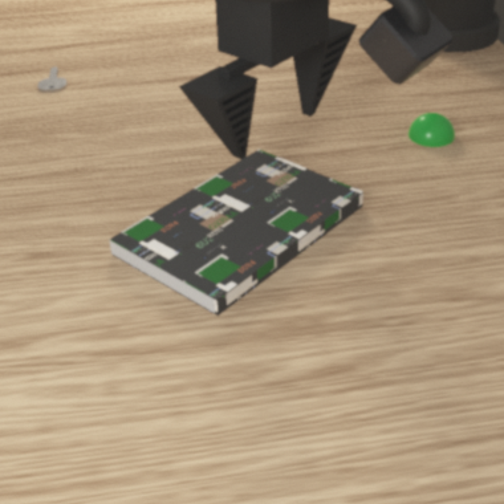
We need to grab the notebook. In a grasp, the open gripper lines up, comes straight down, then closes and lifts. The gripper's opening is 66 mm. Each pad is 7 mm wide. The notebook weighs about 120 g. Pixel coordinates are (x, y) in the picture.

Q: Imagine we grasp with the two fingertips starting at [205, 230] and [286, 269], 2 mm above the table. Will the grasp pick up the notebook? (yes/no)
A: no
